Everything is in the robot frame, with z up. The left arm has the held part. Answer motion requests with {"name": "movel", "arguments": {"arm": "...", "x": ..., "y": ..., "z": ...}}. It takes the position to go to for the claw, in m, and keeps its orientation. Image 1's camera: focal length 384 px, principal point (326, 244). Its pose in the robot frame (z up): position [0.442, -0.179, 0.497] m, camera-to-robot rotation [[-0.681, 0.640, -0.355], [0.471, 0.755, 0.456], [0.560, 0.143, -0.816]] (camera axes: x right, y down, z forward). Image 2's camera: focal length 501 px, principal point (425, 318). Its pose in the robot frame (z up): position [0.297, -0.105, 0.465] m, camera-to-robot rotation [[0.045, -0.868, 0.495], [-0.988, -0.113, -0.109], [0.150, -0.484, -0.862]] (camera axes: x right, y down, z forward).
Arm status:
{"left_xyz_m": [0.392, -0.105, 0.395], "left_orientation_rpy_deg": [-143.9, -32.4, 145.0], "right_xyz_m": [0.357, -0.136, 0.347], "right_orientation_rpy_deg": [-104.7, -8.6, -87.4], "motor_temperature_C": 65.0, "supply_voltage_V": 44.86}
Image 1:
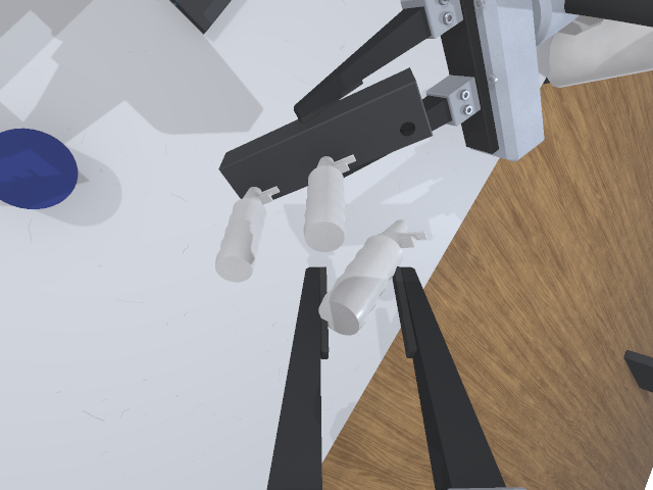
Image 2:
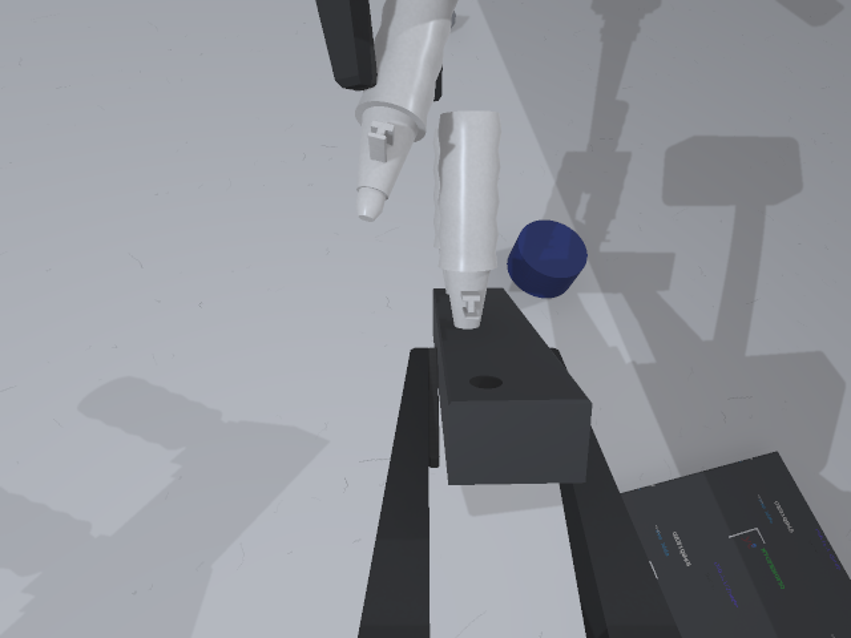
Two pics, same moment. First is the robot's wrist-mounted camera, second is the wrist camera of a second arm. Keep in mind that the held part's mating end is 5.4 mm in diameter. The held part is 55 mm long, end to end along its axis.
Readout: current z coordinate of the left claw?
0.395
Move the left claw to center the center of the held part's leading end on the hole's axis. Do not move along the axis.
{"name": "movel", "arguments": {"arm": "left", "x": 0.384, "y": -0.126, "z": 0.408}}
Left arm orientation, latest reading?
[-143.9, -32.4, 145.0]
